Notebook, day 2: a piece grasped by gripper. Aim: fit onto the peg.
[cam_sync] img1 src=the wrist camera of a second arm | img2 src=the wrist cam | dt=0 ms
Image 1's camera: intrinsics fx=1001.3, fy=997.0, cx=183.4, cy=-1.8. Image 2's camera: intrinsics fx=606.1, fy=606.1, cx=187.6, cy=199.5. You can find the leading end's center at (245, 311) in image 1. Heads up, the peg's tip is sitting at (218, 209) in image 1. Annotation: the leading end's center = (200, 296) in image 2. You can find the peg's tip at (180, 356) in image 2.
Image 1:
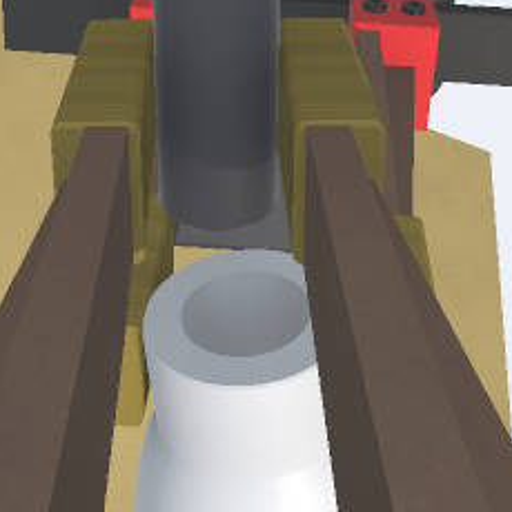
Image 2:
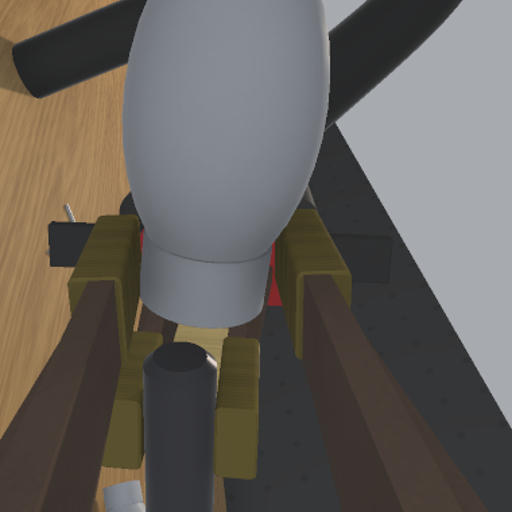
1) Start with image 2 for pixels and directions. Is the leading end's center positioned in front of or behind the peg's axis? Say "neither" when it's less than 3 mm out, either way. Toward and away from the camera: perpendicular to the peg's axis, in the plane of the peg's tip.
behind
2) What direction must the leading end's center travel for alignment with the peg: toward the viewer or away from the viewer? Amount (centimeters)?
toward, 0.85 cm
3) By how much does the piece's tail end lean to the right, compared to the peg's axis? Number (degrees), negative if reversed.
6
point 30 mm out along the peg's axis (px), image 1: (220, 393)
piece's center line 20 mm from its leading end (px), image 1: (260, 436)
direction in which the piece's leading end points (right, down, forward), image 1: [-0.12, -0.93, -0.36]
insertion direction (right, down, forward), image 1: [-0.02, -0.93, -0.37]
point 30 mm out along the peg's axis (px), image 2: (180, 213)
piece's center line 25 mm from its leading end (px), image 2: (214, 181)
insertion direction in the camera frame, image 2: [-0.01, 0.95, 0.32]
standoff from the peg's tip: 0.88 cm
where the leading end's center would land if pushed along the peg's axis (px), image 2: (200, 333)
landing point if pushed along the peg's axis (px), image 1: (245, 251)
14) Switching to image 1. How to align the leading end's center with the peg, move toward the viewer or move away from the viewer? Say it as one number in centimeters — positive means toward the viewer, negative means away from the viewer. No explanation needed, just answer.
-0.88
